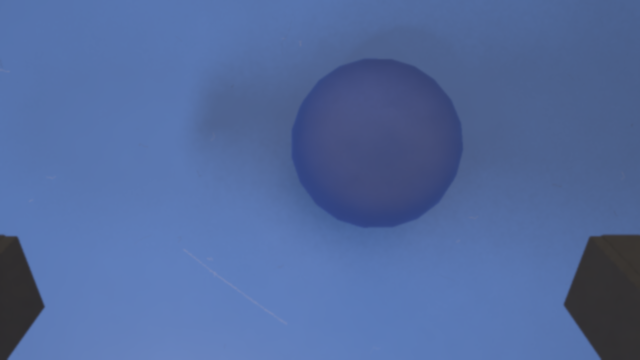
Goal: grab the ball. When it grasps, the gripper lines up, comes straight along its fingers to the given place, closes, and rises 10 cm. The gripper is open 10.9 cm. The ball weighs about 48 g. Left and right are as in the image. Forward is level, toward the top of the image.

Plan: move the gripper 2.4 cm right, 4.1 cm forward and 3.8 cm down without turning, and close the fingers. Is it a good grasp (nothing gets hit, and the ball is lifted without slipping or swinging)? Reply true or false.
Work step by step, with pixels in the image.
Open fingertips: (209, 133) and (564, 135)
Their height above the table: 3.3 cm
Way in: clear.
The fingers overlap it by 2.3 cm from their tips.
Width at the pads: 5.2 cm
Once gripped, the pads press on it about 15° from head-on.
Weight: about 48 g
Center of mass: (374, 144)
The pads can hold that.
Answer: true
